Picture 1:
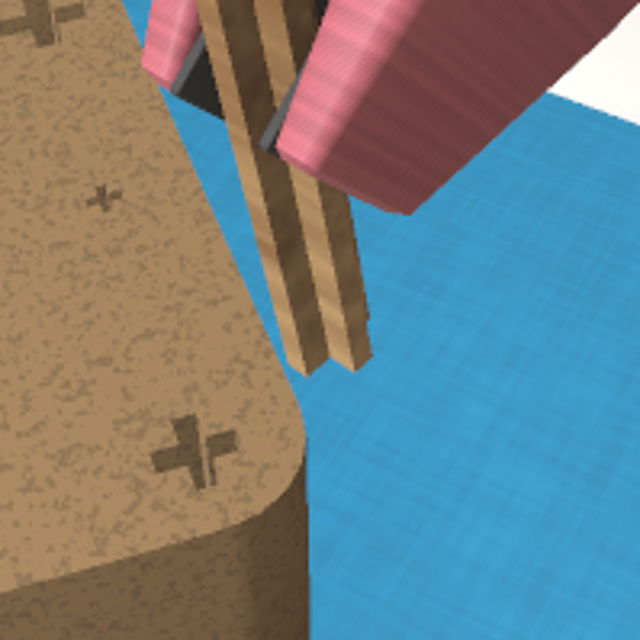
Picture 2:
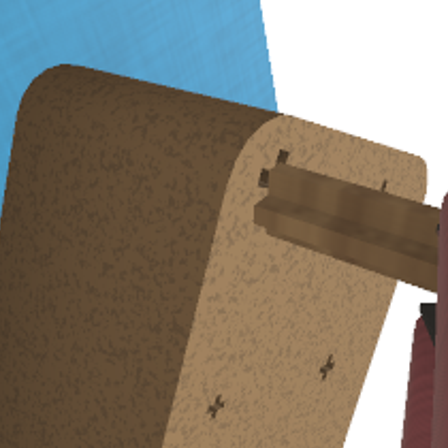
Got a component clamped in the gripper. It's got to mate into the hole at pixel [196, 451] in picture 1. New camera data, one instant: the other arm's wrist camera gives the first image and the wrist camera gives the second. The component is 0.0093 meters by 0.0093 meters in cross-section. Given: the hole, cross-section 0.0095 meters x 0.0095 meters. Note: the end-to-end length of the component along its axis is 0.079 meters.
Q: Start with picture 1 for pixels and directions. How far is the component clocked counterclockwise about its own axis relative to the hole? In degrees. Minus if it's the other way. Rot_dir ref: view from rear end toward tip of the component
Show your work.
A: Across its tip, its midline runs from [298, 372] to [361, 314]
Matched to the hole, that would run from [287, 359] to [372, 327]
So it's rolled about 26° counterclockwise
So: 26
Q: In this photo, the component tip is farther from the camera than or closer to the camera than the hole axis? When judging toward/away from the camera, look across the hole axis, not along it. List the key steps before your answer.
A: Picture 1: tip at [330, 343], hole at [196, 451]
Picture 2: tip at [271, 198], hole at [276, 180]
Let g be the gap along the axis, d the offset away from picture 1's camera, and s the offset to the right in picture 1
s ≈ 14.3 mm
In picture 1 it looks 9.0 mm out along the axis: 0.58 g + 0.81 d - 0.07 s = 9.0
In picture 2 it looks 0.1 mm out along the axis: 0.84 g - 0.1 d - 0.54 s = 0.1
Solving: g = 9.9 mm, d = 5.2 mm
So: farther
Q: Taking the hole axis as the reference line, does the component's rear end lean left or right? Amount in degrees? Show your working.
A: Tip at [330, 343]
30 mm back along its center line: [284, 129]
If it were straight, that would be at [331, 115]
The difference has a component of 48.1 px left
At about 11.84 px/mm, that's 48.1 / 11.84 = 4.1 mm
Its rear end leans asin(4.1 / 30) = 8° that way, so its tip points right
So: left, 8°
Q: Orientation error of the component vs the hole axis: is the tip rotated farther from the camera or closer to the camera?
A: farther
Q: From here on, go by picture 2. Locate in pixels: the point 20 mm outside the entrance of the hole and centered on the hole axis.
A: [391, 216]
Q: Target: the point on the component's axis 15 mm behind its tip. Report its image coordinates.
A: [382, 234]
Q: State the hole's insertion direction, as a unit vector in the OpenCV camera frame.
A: [-0.76, -0.34, 0.55]
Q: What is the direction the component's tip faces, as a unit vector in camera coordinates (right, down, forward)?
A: [-0.84, -0.33, 0.44]
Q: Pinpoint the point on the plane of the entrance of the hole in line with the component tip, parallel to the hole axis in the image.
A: [213, 179]
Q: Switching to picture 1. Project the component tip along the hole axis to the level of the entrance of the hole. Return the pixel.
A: [330, 403]
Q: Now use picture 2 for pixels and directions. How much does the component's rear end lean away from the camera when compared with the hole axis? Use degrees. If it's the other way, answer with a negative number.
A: 8
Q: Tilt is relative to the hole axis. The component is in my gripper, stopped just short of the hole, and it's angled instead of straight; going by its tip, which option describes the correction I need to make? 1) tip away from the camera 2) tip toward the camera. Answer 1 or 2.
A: 1
